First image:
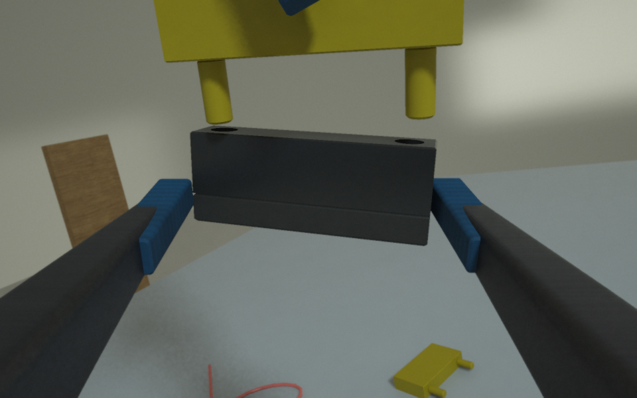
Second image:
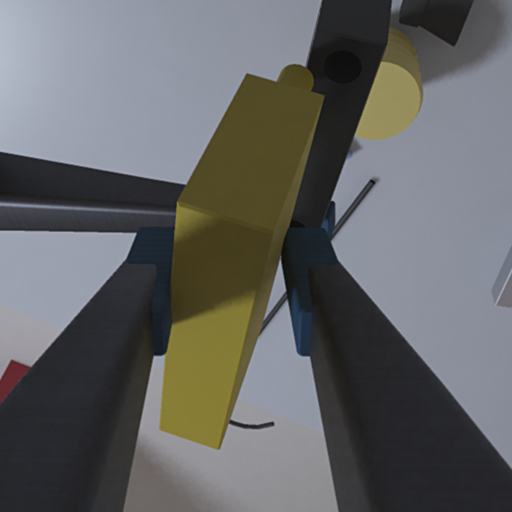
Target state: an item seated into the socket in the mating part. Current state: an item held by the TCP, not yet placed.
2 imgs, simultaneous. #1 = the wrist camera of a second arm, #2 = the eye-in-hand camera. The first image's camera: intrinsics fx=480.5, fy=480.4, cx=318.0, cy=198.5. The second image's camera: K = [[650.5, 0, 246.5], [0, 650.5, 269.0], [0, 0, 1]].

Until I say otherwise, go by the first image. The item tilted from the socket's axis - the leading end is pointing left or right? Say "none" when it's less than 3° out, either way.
right
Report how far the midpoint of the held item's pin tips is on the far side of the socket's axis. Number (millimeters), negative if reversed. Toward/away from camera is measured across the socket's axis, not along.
-7.8
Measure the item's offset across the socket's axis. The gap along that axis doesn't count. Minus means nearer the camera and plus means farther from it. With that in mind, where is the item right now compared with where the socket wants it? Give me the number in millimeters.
-7.8 mm
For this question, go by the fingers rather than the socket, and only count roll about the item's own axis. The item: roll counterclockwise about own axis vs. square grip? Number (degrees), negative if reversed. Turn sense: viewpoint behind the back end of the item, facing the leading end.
-7
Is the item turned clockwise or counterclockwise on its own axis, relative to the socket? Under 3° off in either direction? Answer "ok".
ok
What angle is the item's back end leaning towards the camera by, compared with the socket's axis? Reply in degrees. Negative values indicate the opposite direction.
5
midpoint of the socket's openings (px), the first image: (312,135)
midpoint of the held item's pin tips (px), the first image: (315,119)
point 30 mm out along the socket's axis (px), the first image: (315,7)
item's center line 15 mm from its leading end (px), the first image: (310,52)
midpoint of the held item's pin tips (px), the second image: (275,175)
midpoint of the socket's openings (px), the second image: (314,159)
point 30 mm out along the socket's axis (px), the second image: (293,268)
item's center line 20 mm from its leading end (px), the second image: (249,238)
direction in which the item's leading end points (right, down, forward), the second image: [0.28, -0.71, 0.65]
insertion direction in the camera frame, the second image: [0.19, -0.78, 0.60]
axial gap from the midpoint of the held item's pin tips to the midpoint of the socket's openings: 4.9 mm
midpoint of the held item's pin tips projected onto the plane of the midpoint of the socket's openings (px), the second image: (278,159)
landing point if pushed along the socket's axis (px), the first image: (314,140)
